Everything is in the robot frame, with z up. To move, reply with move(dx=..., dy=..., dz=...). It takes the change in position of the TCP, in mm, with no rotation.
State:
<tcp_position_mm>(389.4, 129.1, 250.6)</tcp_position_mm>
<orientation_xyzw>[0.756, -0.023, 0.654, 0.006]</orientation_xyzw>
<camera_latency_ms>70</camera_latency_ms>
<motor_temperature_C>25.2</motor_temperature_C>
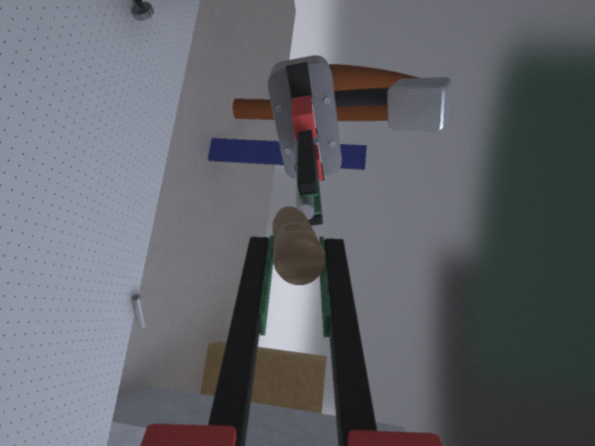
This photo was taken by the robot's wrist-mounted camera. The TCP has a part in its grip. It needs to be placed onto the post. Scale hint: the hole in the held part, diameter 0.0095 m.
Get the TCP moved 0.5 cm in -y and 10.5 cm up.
move(dx=0.0, dy=-5.0, dz=105.0)
